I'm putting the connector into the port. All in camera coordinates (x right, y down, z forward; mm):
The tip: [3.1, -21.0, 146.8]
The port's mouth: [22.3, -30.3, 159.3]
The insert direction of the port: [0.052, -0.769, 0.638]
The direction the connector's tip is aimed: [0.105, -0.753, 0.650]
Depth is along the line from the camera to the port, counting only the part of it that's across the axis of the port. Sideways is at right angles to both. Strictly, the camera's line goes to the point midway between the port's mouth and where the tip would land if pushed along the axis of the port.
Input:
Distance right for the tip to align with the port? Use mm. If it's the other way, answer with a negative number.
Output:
18.1
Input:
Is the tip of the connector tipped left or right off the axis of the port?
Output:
right
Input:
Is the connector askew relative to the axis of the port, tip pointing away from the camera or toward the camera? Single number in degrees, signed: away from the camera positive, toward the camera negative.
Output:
1
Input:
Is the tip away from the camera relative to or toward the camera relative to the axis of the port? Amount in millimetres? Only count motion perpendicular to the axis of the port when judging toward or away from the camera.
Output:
4.9 mm toward
